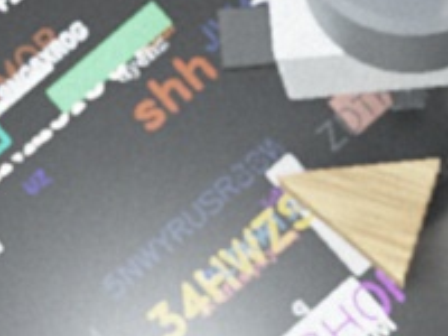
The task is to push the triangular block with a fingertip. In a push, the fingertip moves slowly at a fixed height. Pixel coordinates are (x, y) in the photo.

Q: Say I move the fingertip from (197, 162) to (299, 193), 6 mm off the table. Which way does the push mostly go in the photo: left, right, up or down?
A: right

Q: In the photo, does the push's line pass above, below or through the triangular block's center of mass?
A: Through it

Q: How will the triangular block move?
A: It slides along with almost no turn.
